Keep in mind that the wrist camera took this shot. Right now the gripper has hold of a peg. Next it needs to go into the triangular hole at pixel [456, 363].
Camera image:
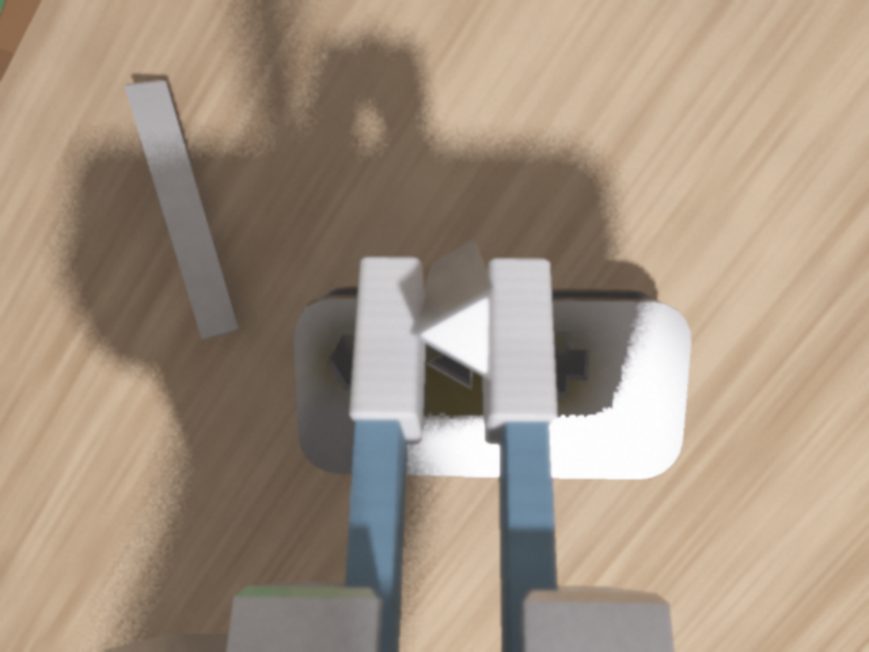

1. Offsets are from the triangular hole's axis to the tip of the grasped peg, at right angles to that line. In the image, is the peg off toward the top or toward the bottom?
Top
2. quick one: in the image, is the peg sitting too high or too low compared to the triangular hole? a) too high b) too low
a
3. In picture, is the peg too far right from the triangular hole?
Yes
